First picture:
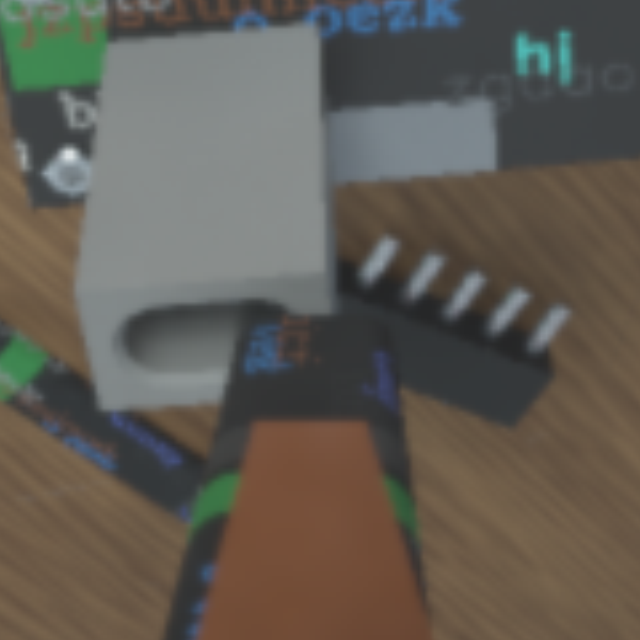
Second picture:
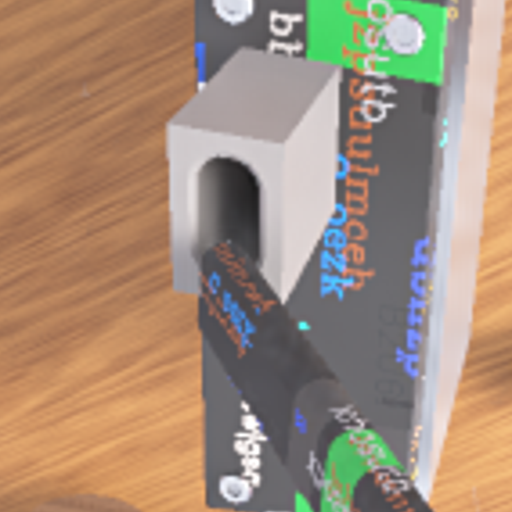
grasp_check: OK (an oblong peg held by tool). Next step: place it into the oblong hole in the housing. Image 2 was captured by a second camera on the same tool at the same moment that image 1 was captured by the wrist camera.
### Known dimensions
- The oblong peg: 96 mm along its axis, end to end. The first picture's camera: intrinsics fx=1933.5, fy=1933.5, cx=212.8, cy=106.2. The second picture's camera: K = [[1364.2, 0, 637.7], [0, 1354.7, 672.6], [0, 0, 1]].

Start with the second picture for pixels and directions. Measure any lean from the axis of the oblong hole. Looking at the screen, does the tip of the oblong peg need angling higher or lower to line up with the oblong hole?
Lower
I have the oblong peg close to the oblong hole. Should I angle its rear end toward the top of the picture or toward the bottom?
Top
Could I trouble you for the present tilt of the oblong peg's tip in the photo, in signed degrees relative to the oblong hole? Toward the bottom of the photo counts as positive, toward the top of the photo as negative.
-6°
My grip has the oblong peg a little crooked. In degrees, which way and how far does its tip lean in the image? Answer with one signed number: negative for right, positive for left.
29°
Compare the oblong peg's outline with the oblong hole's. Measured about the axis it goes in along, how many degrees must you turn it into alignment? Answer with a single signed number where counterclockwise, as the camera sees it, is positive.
+5 degrees
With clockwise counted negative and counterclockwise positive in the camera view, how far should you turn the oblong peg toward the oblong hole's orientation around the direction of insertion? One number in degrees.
+5°
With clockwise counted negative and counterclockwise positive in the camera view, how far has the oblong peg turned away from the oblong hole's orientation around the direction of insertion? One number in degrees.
-5°
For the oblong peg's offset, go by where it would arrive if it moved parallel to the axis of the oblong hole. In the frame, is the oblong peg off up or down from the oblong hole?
down
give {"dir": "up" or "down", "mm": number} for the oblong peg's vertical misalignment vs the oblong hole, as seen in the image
{"dir": "down", "mm": 8.6}
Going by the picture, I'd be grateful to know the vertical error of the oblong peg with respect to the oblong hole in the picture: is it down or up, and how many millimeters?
Down, 8.6 mm
